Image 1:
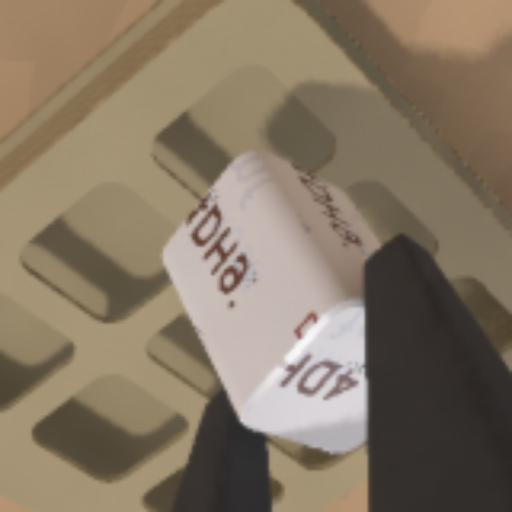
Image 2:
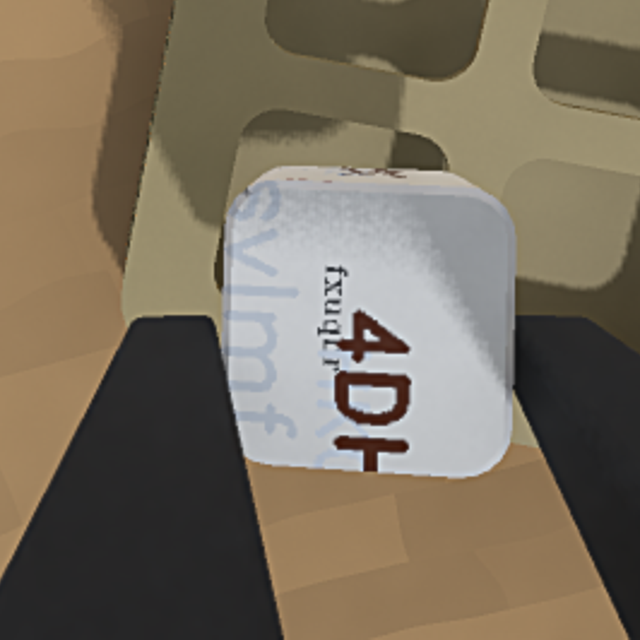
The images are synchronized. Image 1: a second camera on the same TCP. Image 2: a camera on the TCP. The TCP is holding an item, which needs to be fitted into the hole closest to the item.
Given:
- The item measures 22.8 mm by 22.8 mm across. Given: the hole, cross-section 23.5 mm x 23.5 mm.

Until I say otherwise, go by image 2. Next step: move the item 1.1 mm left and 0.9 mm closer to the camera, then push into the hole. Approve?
No. Swing the item's back end 13° farther from the camera, pivoting on its leading end. Turn it 10° clockwise, as seen from its back end. Then make that move, and slide it straight in.
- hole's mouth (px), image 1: (245, 148)
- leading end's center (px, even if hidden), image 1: (255, 227)
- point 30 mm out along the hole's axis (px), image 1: (274, 267)
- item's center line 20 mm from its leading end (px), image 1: (308, 317)
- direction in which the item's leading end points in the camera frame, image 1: [-0.38, -0.66, 0.65]
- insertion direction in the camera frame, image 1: [-0.16, -0.66, 0.74]
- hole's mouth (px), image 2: (330, 222)
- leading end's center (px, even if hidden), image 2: (361, 282)
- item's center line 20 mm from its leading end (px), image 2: (363, 307)
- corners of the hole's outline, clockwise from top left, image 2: (246, 102), (457, 141), (411, 340), (206, 301)
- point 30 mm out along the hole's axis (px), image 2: (360, 312)
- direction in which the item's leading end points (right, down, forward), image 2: [0.17, 0.03, 0.98]
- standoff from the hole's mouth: 19.6 mm
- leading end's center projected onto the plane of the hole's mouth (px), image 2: (341, 227)
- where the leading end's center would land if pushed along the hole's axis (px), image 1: (237, 153)

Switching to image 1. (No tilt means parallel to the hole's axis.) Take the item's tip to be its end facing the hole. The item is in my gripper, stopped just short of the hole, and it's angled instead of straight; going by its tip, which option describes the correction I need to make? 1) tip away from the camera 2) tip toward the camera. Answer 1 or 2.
1

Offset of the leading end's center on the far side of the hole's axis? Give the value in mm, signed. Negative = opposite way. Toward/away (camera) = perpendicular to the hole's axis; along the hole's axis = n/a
+0.5
